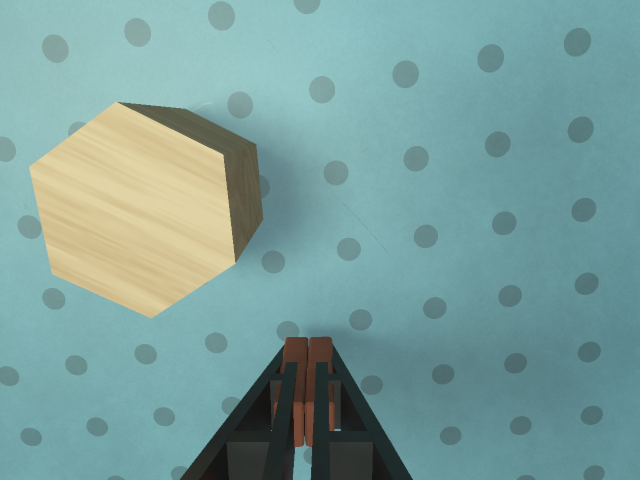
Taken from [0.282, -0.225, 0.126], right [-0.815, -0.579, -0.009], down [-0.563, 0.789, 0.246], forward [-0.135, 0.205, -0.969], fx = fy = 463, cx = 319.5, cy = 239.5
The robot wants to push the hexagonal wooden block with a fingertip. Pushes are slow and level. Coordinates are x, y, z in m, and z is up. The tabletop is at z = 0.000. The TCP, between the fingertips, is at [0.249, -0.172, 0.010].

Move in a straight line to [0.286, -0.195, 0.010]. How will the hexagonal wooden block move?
It slides, and turns counterclockwise by about 10° (seen from above).

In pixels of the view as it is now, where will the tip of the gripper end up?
[243, 209]
